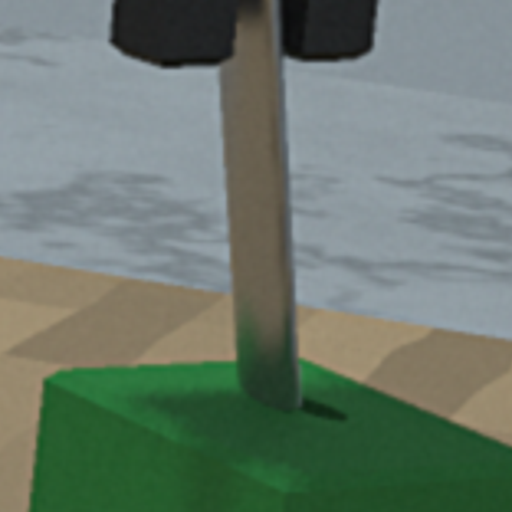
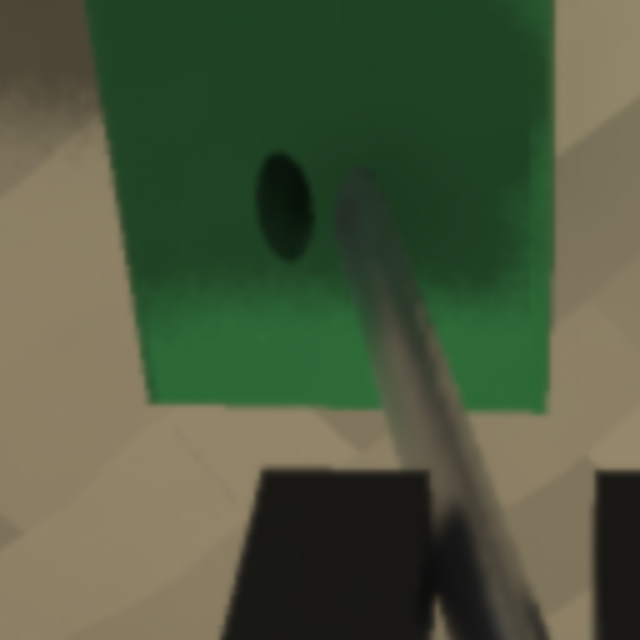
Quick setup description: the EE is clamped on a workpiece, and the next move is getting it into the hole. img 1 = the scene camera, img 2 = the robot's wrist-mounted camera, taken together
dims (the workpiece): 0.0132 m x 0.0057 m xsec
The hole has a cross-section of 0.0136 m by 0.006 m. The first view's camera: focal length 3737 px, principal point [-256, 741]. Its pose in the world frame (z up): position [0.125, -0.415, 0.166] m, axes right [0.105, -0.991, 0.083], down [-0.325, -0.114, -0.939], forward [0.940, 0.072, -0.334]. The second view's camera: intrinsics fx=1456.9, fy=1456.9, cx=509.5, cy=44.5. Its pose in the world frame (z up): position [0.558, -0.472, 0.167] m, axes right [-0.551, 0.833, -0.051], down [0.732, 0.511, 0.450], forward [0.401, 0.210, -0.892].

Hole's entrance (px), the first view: [315, 408]
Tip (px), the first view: [269, 396]
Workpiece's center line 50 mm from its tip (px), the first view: [250, 63]
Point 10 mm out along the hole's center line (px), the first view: [324, 339]
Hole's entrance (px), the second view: [284, 208]
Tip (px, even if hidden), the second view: [360, 221]
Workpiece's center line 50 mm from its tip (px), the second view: [463, 534]
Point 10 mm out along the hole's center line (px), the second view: [265, 264]
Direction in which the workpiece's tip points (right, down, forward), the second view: [-0.24, -0.34, 0.91]
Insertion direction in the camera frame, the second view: [0.05, -0.45, 0.89]
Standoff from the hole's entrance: 2.2 mm
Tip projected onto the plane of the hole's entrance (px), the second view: [363, 209]
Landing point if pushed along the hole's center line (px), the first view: [267, 411]
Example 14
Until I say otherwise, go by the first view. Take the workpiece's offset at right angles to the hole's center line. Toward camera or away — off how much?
5.1 mm toward the camera.
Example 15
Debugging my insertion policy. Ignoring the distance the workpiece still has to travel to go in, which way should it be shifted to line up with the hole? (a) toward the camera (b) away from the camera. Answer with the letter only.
b
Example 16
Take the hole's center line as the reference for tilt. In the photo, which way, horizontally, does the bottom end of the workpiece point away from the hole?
Right
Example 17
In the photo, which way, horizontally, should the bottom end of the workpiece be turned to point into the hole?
Left
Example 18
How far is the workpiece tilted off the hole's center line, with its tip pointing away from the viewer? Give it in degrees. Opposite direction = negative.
15
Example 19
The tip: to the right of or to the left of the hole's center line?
Left
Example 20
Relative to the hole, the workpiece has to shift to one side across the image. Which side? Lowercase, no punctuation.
right
